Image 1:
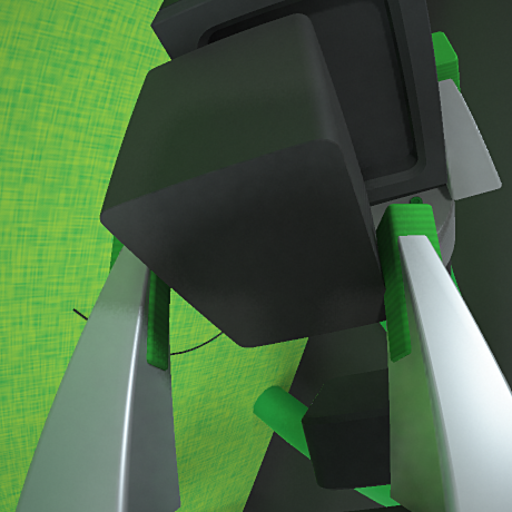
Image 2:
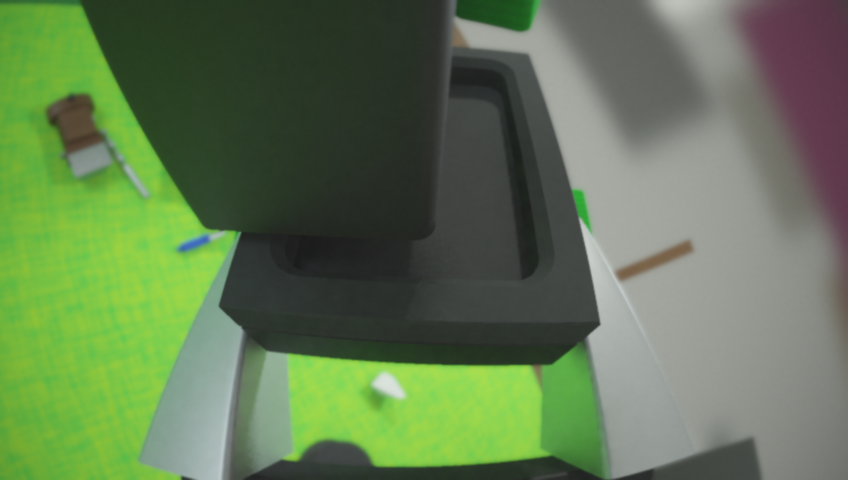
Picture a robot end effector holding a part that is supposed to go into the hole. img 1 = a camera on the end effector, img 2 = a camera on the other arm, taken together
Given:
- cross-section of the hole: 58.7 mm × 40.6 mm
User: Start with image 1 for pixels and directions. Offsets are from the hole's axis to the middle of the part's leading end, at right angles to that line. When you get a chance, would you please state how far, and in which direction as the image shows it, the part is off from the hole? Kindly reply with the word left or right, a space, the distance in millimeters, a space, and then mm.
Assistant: left 15.3 mm
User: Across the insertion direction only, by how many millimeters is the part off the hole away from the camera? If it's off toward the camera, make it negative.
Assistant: +2.1 mm
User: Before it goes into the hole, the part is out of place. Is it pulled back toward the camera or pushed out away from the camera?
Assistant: Pushed out
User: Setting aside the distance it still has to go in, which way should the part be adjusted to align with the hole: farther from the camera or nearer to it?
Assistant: Nearer
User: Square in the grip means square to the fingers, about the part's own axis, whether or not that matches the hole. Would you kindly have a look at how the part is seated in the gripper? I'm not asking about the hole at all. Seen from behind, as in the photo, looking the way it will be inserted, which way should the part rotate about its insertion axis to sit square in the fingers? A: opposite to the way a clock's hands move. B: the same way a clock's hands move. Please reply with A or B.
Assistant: B
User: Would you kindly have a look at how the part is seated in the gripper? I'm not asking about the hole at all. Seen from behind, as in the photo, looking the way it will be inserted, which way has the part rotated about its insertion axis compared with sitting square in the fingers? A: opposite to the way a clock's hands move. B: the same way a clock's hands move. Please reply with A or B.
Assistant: A
